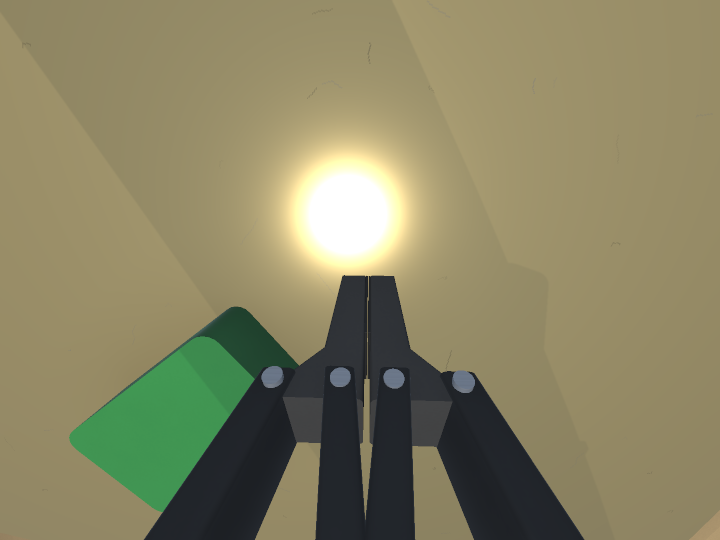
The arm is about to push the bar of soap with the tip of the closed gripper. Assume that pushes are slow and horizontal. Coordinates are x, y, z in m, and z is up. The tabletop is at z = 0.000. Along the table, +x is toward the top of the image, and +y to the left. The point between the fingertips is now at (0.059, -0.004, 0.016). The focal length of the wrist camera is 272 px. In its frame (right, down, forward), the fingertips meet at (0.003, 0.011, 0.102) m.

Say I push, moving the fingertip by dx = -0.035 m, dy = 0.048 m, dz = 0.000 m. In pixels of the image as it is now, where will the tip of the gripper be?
(252, 374)

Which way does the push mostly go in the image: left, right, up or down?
left

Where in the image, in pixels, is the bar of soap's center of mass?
(200, 410)

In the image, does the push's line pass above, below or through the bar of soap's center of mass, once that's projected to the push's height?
Through it

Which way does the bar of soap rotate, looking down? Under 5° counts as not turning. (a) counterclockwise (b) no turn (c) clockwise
b
